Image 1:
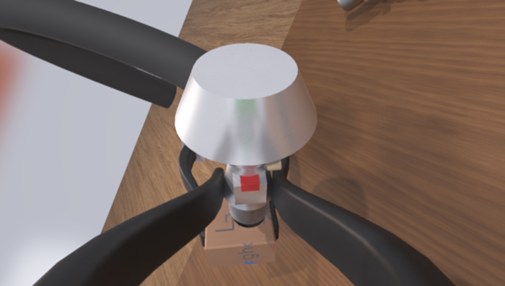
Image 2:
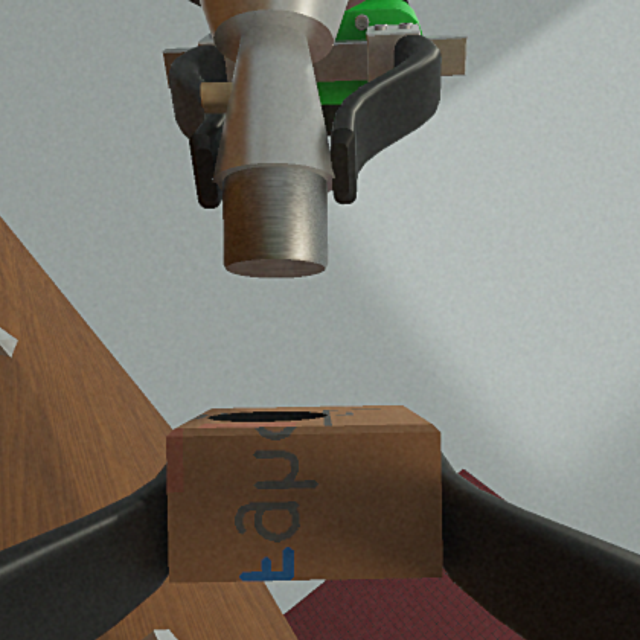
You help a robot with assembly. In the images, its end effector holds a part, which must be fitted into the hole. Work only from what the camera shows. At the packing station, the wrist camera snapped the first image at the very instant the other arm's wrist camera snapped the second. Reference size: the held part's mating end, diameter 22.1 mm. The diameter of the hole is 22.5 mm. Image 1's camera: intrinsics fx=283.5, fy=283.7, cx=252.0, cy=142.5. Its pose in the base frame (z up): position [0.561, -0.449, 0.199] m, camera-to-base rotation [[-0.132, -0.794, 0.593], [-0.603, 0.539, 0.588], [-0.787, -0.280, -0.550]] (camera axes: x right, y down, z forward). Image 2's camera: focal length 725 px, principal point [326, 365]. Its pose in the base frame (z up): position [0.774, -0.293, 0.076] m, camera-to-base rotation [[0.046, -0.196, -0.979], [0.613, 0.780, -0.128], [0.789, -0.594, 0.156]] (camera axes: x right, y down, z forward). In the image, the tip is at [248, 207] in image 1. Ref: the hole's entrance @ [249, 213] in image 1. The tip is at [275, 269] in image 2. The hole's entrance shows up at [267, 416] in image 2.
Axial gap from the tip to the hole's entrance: 29.5 mm
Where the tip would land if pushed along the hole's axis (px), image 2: [278, 408]

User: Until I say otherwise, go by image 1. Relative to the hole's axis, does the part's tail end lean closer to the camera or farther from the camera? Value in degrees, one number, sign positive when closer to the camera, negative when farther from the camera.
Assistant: +4.7

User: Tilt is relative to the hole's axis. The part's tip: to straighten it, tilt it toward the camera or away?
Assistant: Toward, by 4.7°.
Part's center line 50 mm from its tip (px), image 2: [274, 39]
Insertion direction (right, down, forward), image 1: [0.01, 0.76, 0.65]
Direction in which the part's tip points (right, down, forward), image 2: [0.01, 1.00, -0.06]
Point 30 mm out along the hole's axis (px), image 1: [248, 183]
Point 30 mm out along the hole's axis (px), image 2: [265, 256]

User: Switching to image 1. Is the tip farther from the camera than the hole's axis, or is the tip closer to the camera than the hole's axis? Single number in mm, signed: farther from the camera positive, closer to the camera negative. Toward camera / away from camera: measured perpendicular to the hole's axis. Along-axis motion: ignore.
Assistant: -17.1

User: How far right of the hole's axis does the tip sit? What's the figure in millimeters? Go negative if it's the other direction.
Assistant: 0.0
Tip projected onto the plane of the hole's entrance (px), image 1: [249, 236]
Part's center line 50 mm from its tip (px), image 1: [247, 145]
